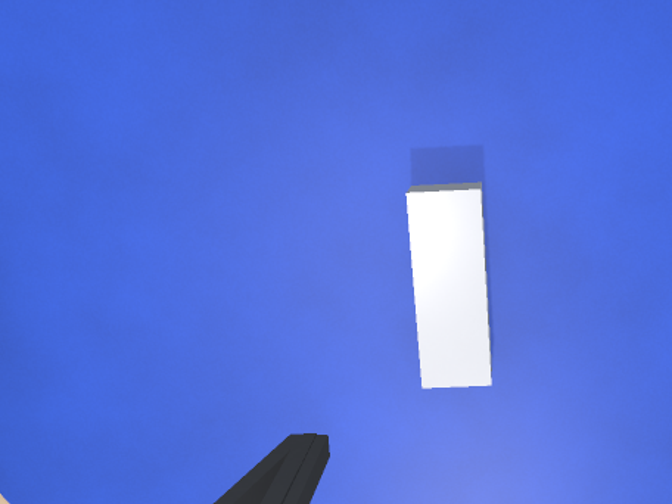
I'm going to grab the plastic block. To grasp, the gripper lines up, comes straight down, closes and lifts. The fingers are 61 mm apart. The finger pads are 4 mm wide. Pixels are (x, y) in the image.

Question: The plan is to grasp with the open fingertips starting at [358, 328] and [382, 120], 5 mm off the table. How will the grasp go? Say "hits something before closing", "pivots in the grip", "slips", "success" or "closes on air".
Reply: closes on air
